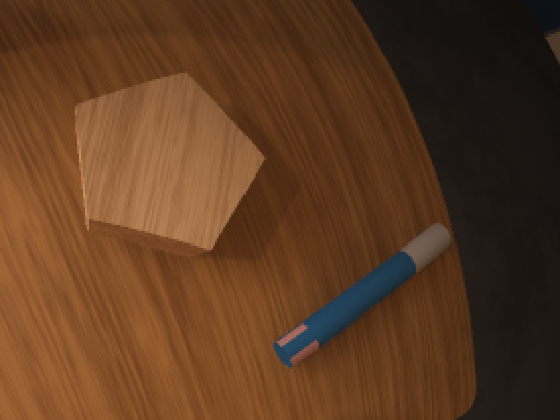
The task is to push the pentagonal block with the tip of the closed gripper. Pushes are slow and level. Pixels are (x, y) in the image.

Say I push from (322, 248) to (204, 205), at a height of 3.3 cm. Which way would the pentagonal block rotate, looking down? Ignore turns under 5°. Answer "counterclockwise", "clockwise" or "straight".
clockwise
